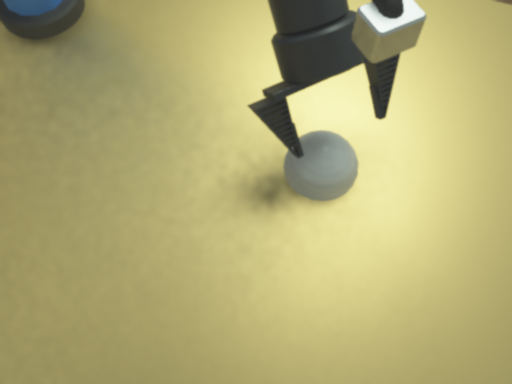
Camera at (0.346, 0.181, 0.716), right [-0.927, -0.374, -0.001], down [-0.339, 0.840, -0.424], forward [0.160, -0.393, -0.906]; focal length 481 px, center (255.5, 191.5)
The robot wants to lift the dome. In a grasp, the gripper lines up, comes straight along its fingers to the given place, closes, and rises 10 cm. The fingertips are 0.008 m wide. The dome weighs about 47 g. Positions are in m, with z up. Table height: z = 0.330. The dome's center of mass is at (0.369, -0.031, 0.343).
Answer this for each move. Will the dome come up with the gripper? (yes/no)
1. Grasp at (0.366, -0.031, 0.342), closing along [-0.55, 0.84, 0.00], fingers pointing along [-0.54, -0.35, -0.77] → yes
